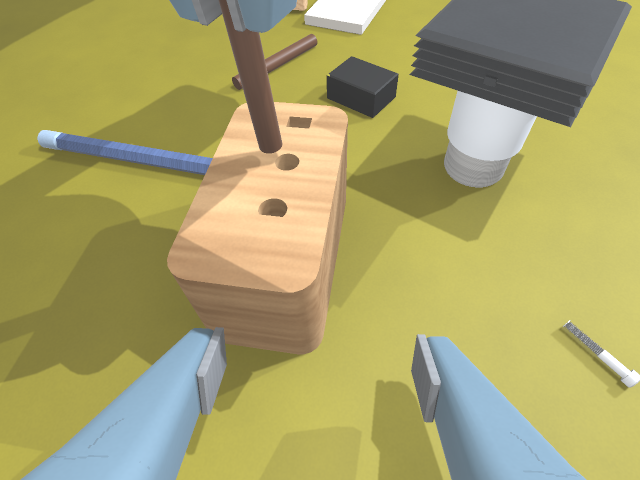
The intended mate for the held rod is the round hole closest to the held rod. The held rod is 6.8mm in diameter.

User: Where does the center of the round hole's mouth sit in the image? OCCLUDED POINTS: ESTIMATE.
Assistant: (287, 161)
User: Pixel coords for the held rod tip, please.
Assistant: (270, 145)
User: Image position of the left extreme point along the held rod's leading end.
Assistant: (259, 147)
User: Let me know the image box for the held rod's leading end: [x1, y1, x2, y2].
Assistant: [259, 137, 282, 153]
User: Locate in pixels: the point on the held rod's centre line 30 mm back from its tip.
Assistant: (246, 46)
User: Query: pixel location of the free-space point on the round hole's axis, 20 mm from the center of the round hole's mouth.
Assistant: (279, 103)
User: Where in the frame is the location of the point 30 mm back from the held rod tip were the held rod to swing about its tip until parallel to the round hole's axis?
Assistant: (253, 43)
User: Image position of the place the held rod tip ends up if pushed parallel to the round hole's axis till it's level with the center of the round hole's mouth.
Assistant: (272, 156)
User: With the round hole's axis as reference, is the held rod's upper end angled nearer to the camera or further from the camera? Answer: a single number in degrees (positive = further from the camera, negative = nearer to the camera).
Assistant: -1.3
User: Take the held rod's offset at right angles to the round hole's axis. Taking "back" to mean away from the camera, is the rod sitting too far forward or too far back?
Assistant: too far back
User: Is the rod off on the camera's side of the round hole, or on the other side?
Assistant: the other side
